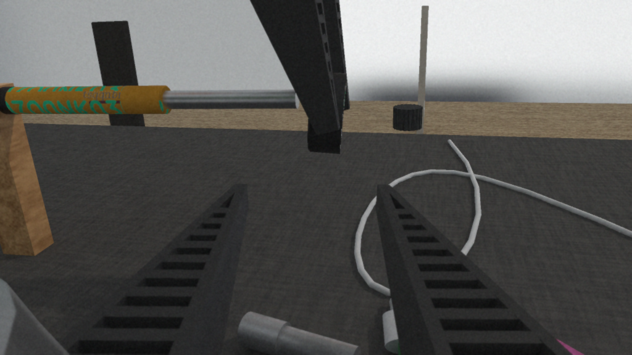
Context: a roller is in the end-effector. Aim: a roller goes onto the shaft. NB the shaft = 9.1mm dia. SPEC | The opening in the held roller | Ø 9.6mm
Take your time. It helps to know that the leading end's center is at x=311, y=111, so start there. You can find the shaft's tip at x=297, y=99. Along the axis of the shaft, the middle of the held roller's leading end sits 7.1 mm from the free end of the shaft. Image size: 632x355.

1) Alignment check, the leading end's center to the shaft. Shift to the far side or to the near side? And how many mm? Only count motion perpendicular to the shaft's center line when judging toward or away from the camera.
Unclear from this view: somewhere between 6 mm to the near side and 4 mm to the far side. A closer look or another angle would help.

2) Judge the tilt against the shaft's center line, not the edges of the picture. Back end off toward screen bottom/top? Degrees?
Toward screen bottom, 4°

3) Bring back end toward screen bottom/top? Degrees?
Toward screen top, 4°

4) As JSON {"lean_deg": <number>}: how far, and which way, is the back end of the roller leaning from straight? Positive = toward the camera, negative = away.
{"lean_deg": -6}
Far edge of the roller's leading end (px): x=314, y=111
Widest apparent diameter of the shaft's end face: 19 px
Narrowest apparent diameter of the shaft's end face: 4 px
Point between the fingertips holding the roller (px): x=334, y=120
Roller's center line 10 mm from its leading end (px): x=332, y=113
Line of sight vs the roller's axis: 86 deg
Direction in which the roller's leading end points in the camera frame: [-0.99, -0.08, 0.06]
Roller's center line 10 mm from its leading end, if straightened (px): x=332, y=111
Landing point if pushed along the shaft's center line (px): x=296, y=111
